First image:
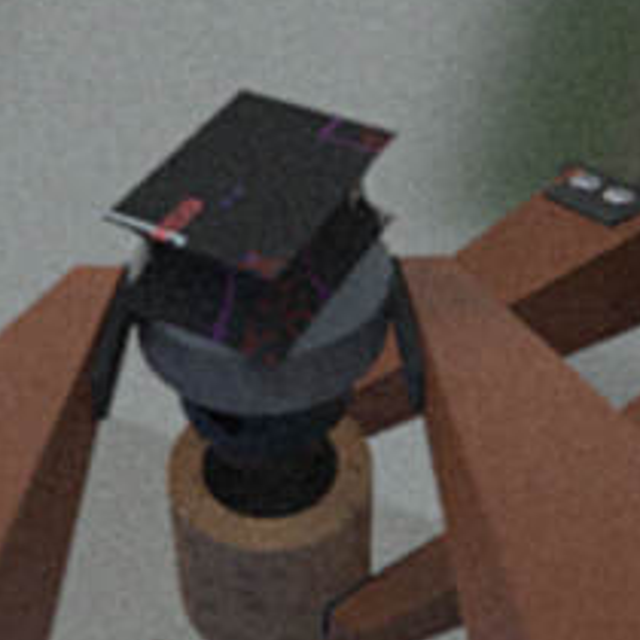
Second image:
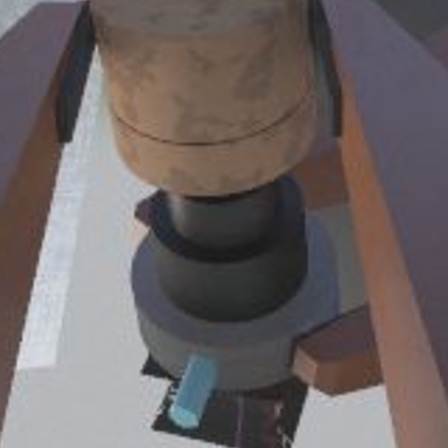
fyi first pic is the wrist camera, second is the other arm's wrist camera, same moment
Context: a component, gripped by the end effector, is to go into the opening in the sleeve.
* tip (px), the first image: [268, 428]
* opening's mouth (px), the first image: [269, 463]
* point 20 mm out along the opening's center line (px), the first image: [264, 350]
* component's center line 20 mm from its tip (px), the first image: [262, 309]
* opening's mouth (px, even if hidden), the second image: [215, 127]
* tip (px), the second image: [220, 165]
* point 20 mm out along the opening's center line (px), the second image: [230, 238]
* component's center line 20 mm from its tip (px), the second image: [234, 272]
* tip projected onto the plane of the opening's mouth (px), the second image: [215, 127]
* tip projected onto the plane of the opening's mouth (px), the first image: [269, 463]
